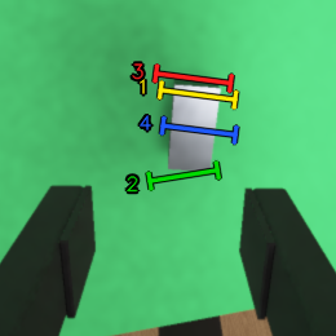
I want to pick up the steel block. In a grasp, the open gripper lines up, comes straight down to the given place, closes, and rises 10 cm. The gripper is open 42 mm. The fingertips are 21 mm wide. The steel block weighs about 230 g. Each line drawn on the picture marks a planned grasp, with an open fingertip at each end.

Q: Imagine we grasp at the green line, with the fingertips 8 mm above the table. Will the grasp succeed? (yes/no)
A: no
